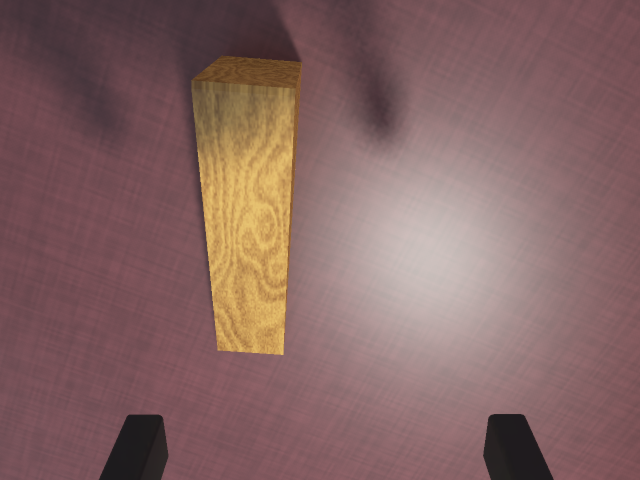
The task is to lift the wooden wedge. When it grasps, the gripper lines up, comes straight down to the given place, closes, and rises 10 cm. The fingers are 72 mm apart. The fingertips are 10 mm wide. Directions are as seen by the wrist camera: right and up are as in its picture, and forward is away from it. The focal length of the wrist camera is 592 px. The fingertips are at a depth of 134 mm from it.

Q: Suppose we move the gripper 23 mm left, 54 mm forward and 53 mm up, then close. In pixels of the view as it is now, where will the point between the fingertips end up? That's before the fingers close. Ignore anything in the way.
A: (252, 212)

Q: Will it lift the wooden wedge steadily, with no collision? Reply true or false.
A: true

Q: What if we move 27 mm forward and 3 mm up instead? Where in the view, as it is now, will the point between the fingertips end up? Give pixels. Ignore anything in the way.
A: (324, 392)

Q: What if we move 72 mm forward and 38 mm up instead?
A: (323, 258)

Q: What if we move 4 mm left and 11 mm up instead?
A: (309, 388)

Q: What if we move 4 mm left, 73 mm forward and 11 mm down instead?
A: (311, 397)

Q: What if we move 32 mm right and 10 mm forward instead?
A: (457, 422)

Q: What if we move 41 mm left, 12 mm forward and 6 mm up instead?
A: (158, 394)

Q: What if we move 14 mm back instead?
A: (326, 459)
